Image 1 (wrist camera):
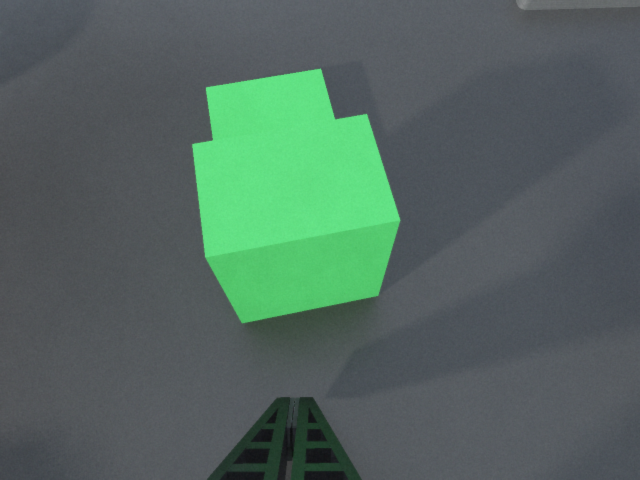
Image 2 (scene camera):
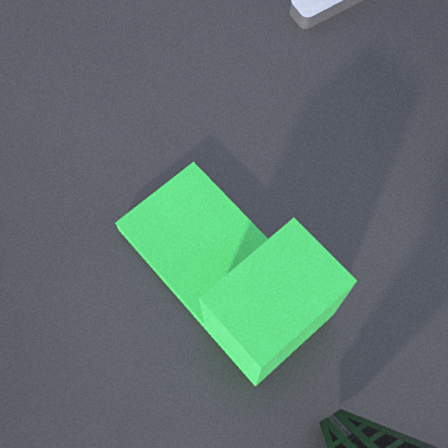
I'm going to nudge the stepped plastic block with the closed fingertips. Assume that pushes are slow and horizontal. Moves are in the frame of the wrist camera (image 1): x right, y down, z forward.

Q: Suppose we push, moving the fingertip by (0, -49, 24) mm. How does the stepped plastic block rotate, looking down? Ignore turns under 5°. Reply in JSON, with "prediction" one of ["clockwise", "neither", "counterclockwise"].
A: {"prediction": "neither"}

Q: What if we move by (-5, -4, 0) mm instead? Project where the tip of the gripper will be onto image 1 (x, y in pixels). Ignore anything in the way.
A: (281, 401)

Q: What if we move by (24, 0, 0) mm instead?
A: (366, 412)

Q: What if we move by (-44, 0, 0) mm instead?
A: (164, 412)

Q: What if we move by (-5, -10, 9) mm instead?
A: (283, 376)
